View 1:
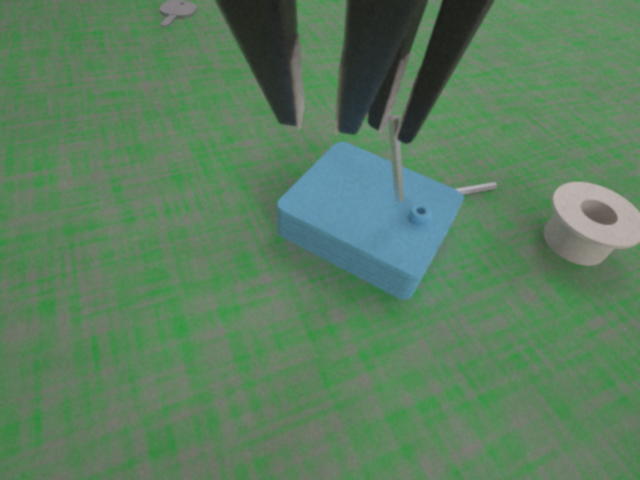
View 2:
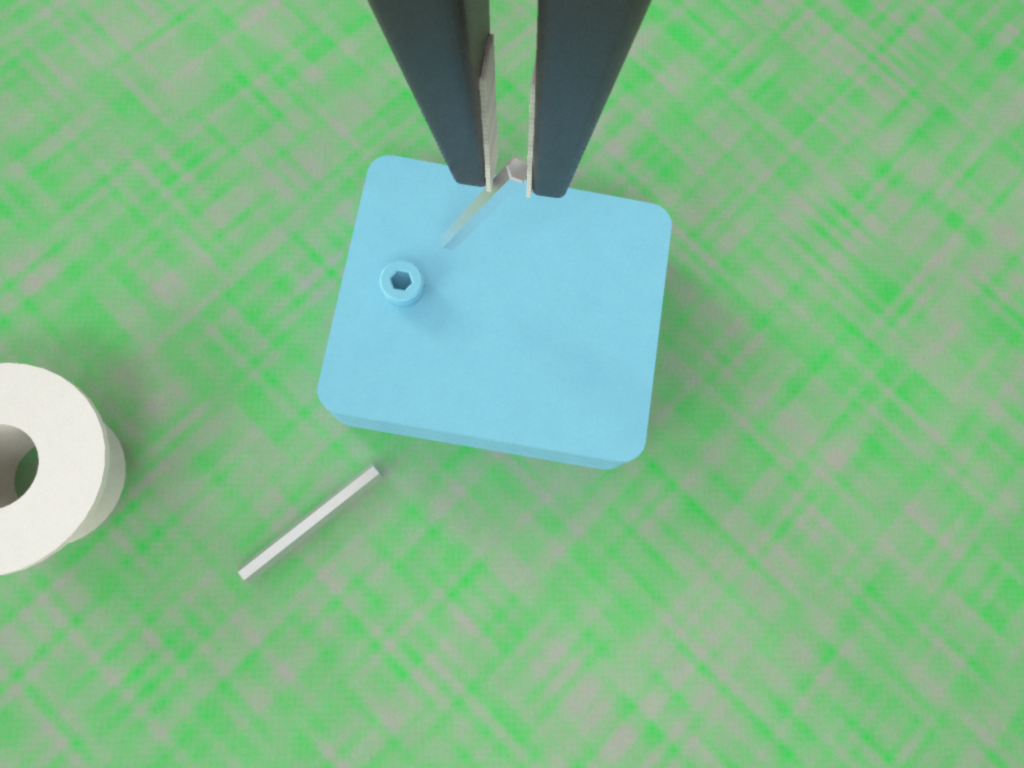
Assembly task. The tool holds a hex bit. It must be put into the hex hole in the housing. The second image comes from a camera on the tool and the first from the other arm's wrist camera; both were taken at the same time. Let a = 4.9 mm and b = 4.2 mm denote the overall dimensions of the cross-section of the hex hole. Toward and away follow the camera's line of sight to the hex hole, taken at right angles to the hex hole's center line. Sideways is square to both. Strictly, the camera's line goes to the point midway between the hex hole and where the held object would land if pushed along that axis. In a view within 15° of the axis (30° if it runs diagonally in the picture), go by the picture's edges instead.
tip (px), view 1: (399,199)

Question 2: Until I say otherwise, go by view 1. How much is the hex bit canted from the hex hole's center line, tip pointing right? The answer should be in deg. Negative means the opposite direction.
+18
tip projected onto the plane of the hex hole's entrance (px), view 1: (395,211)
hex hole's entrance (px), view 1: (421,210)
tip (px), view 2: (449,240)

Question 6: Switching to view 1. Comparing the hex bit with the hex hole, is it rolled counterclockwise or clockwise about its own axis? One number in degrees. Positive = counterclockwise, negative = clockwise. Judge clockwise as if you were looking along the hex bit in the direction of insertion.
0
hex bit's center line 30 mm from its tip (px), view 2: (501,187)

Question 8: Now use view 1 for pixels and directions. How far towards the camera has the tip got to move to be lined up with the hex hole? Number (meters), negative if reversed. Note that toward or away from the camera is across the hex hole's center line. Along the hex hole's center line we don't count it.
-0.0059

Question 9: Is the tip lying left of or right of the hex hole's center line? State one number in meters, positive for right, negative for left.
-0.0105

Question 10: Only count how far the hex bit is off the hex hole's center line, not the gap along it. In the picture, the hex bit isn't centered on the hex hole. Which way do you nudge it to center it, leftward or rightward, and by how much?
Rightward, 10.5 mm

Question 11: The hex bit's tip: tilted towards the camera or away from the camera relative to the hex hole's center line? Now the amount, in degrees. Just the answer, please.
towards, 5 deg

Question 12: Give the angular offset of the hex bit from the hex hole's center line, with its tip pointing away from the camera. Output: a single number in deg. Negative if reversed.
-5
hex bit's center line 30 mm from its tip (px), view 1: (394,135)
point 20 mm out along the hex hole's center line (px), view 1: (433,176)
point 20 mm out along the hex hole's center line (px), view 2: (392,241)
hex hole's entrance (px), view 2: (401,280)
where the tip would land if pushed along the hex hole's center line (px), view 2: (449,254)

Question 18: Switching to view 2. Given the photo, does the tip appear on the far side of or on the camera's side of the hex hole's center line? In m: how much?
far side, 0.0046 m
